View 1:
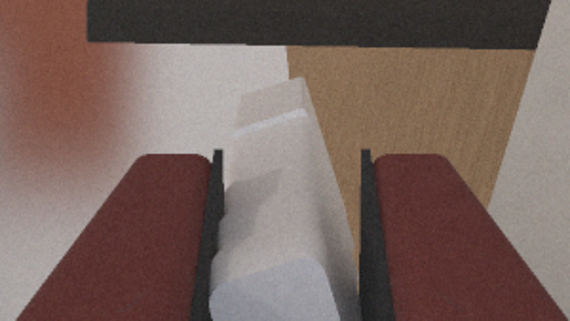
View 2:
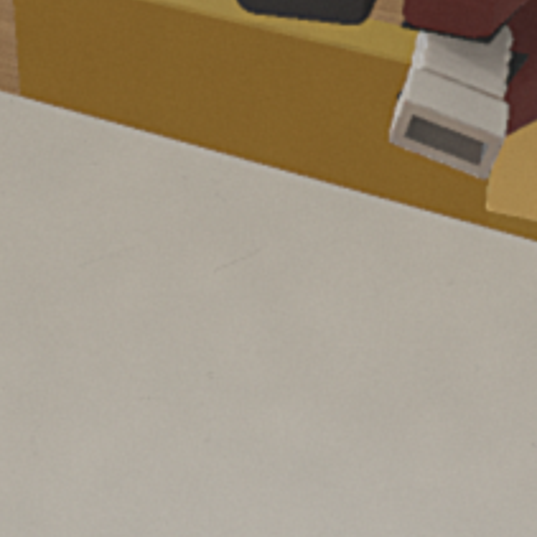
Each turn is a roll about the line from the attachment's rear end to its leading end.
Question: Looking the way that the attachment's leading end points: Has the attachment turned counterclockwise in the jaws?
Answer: Yes
